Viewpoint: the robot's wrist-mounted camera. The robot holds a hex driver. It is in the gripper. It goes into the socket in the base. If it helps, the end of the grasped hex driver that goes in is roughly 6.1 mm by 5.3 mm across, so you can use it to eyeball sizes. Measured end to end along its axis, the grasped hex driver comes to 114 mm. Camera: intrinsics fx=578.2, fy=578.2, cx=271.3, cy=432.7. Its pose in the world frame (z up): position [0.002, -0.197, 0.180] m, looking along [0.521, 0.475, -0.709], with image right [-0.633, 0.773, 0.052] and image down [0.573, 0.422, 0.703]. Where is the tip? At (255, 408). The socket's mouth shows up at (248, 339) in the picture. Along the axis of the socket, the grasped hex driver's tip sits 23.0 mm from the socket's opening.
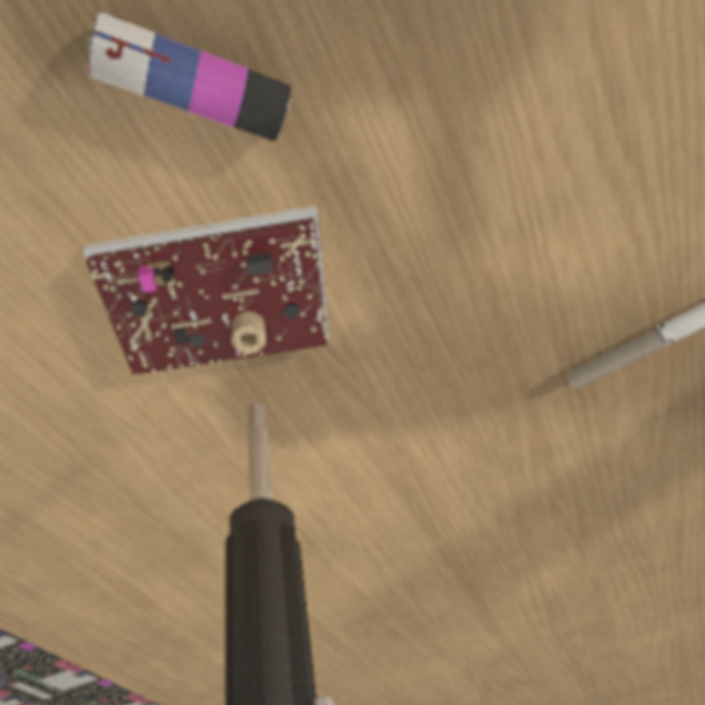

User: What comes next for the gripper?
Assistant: Shift the hex driver 1 mm to the left and 10 mm toward the viewer. Then slide it straight in.
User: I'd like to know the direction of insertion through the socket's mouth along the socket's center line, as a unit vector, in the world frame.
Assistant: [0.00, 0.00, -1.00]
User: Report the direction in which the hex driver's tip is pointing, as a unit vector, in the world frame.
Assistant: [-0.01, -0.01, -1.00]
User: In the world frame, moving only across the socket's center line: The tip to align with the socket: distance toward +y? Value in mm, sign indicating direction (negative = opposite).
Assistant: -8
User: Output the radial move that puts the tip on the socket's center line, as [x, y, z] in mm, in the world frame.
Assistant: [-7.2, -7.7, 0.0]
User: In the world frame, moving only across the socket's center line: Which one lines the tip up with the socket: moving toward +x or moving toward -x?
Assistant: -x
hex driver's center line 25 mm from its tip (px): (258, 467)
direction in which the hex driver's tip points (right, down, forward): [-0.06, -0.71, 0.70]
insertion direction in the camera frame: [-0.05, -0.70, 0.71]
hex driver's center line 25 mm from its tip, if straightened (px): (258, 466)
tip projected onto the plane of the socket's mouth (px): (253, 364)
